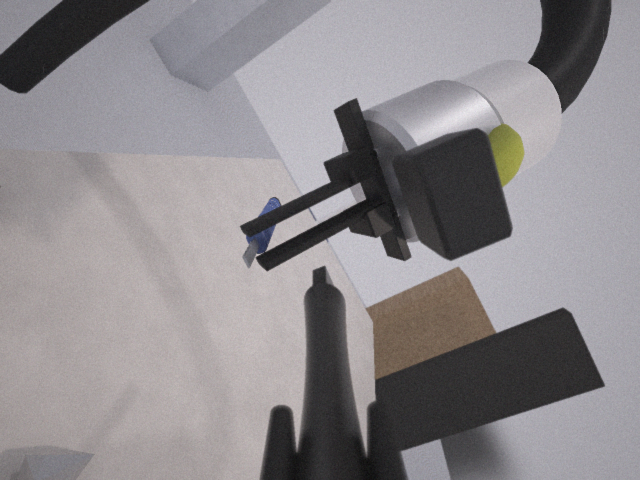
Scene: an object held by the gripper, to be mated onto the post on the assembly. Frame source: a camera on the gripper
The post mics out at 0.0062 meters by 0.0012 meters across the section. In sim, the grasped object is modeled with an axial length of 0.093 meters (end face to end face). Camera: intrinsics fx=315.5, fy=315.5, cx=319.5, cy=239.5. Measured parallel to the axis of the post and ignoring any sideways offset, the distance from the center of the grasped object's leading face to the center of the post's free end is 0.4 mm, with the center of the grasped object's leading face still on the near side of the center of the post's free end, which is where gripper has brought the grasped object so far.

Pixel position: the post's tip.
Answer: (246, 262)
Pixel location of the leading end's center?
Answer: (323, 278)
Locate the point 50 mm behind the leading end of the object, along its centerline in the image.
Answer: (327, 355)
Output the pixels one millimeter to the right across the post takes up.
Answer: 2.4
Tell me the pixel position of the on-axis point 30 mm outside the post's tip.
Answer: (229, 293)
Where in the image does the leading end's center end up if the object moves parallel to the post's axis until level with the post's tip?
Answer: (323, 277)
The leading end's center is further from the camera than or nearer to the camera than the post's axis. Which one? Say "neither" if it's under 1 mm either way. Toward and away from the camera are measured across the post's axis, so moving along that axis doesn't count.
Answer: Further
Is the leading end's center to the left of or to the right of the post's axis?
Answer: Right
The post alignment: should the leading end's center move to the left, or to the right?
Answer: Left
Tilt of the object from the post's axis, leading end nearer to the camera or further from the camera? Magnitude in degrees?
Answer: Nearer, 3 degrees
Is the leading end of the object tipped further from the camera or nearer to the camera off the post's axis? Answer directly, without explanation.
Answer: Nearer
